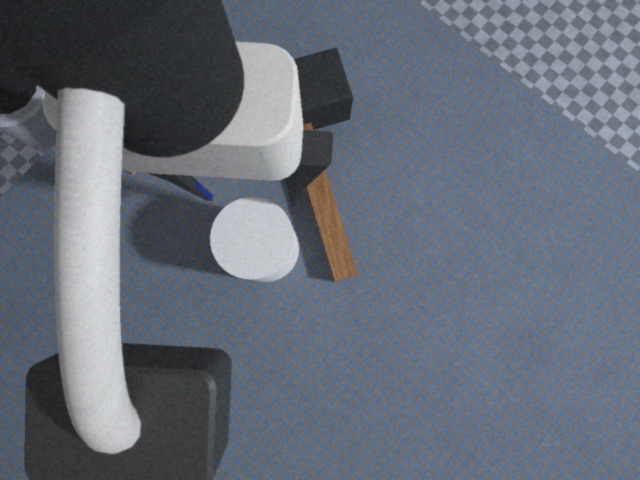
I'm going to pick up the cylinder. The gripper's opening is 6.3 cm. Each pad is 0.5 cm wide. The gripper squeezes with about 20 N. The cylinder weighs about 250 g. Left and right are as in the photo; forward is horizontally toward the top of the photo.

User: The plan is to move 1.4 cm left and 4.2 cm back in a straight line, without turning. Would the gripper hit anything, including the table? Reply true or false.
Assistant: false
